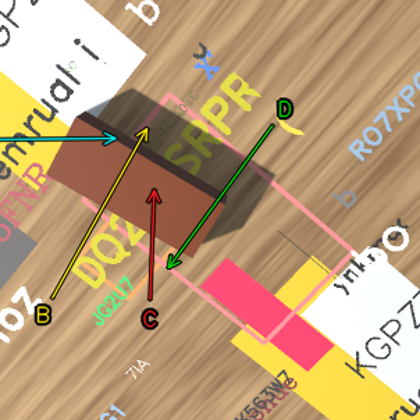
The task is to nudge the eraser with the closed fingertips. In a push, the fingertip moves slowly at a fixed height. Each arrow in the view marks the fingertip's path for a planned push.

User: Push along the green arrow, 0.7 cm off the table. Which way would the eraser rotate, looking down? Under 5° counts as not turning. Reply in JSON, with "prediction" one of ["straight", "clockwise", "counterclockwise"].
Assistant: {"prediction": "clockwise"}

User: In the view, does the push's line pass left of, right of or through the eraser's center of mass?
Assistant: Right of it

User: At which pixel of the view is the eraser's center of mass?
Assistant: [139, 185]

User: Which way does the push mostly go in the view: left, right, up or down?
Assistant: down

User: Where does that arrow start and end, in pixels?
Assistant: From [272, 125] to [168, 267]
